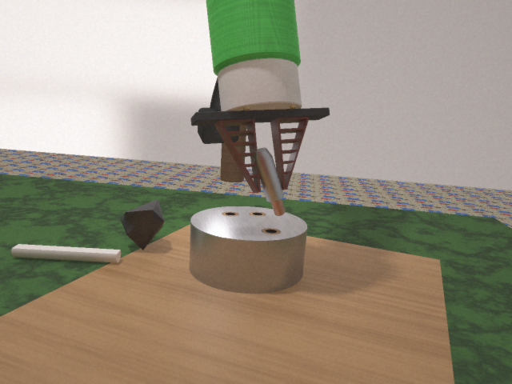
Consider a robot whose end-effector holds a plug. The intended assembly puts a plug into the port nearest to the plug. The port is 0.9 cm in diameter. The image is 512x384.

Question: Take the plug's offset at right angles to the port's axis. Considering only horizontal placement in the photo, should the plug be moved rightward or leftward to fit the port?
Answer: It should be moved leftward.

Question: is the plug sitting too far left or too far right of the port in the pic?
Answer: too far right

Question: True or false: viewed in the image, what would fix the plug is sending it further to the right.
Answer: False

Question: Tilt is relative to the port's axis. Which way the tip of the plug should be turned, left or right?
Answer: It should be turned to the left.

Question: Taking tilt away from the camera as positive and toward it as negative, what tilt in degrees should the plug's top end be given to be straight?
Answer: +10°

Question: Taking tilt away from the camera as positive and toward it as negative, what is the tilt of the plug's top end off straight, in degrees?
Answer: -10°

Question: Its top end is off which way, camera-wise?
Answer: Toward the camera.
